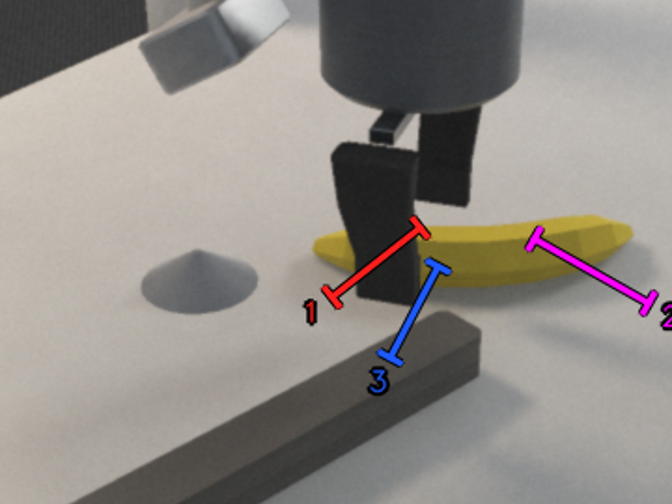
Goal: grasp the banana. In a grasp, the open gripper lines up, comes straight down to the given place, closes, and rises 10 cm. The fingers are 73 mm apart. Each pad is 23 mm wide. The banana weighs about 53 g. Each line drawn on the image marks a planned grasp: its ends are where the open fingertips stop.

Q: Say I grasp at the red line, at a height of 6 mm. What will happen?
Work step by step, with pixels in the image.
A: Open fingertips: (331, 297) and (420, 227)
Way in: clear.
The fingers overlap it by 17 mm from their tips.
Width at the pads: 30 mm
Once gripped, the pads press on it about 10° from head-on.
Weight: about 53 g
Center of mass: (481, 250), 43 mm horizontally from the middle of where it's gripped
The pads can hold that.
Answer: It's held firmly, and lifts cleanly.
